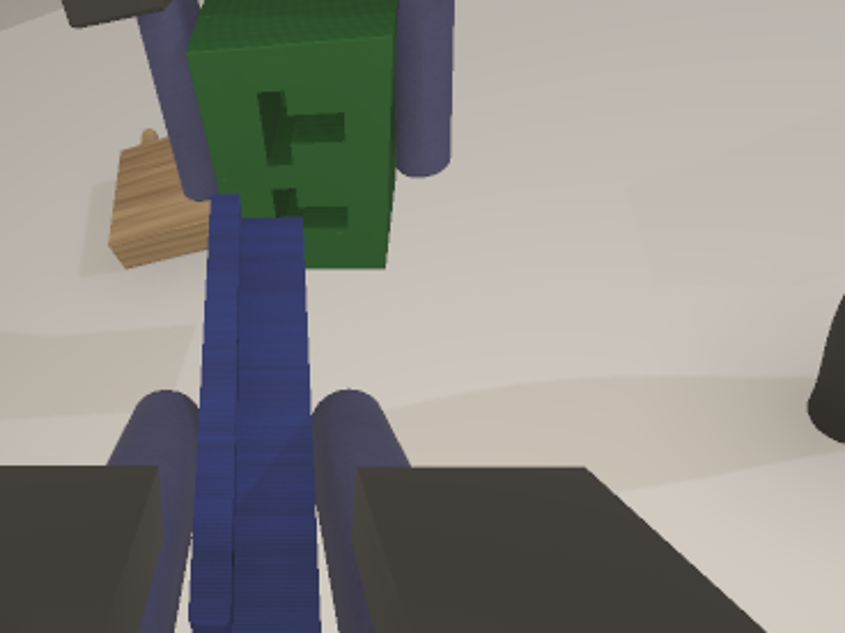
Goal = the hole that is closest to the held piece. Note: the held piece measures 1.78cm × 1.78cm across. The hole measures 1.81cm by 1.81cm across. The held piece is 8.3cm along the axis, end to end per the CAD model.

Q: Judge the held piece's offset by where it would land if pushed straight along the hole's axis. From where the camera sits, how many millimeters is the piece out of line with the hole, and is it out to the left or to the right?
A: 4.9 mm, to the left
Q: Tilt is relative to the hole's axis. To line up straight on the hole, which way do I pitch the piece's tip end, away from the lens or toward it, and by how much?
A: Toward the lens, 4°
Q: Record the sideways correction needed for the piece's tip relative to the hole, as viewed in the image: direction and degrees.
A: Right, 9°
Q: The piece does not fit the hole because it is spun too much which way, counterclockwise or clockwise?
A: clockwise
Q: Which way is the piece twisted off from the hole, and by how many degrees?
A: Clockwise, 8°
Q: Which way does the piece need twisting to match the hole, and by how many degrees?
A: Counterclockwise, 8°
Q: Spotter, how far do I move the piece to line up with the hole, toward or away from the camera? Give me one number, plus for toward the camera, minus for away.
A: +1.2 mm
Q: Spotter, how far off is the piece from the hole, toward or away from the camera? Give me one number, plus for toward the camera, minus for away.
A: -1.2 mm
